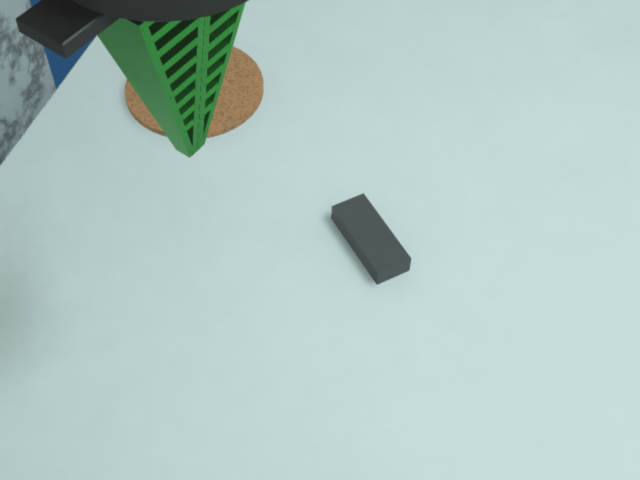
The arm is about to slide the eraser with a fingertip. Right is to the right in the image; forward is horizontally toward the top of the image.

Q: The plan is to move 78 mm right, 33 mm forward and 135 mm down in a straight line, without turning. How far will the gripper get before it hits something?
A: All the way
